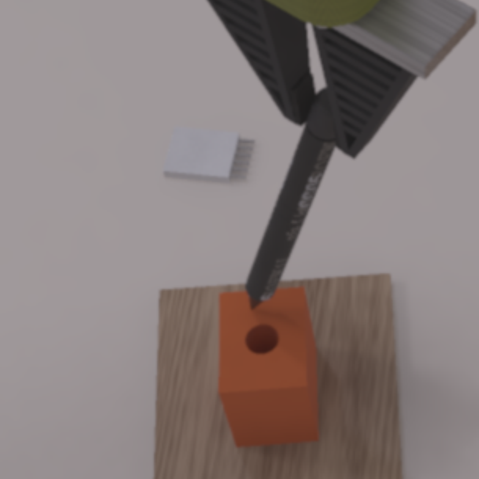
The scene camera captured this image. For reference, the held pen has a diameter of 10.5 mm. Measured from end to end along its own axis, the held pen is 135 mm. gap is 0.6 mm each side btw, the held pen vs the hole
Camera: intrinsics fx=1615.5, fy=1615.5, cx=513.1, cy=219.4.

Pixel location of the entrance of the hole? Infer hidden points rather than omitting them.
(262, 339)
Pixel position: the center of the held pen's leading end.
(251, 308)
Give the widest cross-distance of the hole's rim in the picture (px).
34 px
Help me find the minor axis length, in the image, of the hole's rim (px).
29 px
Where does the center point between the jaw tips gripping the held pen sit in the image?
(327, 128)
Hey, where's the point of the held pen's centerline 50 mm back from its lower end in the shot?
(278, 241)
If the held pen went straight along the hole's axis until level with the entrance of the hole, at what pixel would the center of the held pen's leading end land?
(252, 309)
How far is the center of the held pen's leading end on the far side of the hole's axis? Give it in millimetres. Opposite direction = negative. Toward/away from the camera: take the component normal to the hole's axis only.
+12.6
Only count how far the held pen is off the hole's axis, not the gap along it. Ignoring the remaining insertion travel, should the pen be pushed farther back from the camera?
No.
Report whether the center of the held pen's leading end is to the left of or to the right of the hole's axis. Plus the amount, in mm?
Left, 0.8 mm
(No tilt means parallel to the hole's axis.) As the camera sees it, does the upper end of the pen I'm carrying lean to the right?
Yes
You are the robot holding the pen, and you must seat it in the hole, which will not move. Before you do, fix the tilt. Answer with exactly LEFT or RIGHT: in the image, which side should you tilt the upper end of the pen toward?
LEFT
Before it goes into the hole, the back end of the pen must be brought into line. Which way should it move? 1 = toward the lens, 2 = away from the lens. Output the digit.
2
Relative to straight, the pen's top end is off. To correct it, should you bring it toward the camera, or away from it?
away
